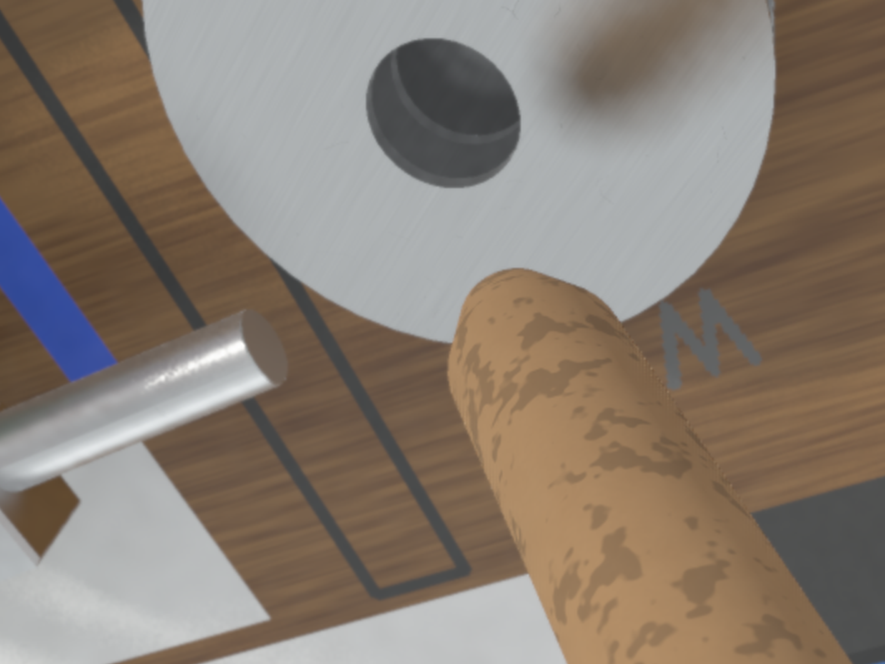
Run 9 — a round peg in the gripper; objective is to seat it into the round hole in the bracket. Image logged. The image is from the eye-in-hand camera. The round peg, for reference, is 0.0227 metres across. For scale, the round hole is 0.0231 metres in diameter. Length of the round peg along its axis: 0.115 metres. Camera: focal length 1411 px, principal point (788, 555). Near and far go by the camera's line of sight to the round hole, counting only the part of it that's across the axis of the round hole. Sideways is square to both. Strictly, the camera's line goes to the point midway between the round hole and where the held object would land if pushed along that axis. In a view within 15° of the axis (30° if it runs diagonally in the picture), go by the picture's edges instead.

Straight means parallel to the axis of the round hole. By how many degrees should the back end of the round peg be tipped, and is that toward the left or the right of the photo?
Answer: 18°, toward the left.
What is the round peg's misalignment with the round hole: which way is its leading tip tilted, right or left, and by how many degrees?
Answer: Left, 18 degrees
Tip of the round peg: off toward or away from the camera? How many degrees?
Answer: Away, 11°
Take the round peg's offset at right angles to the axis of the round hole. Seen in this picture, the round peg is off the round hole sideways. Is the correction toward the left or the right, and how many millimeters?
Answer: Toward the left, 19 mm
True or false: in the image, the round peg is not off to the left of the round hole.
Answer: True
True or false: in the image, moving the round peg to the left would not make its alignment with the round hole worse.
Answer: True
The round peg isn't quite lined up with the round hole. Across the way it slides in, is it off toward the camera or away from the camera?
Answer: away
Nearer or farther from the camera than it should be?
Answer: farther
